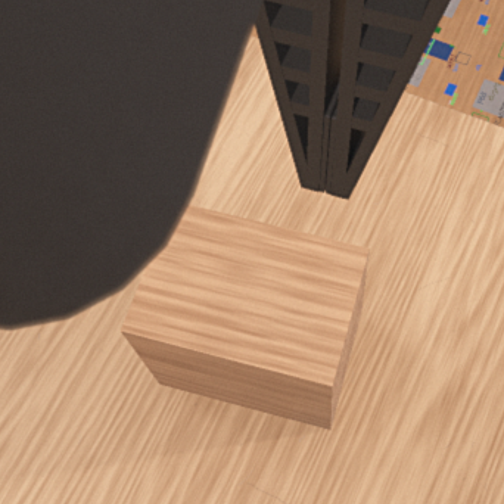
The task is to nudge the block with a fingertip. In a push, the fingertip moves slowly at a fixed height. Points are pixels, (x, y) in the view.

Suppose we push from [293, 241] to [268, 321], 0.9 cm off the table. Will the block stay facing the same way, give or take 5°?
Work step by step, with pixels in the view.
In the view, it goes mostly down.
The center of mass is at [256, 321]. Projected to the push's height, it's at [261, 342].
The push's line passes through the center of mass.
Pushing down, through the center of mass, slides it with almost no turn.
Answer: Yes.
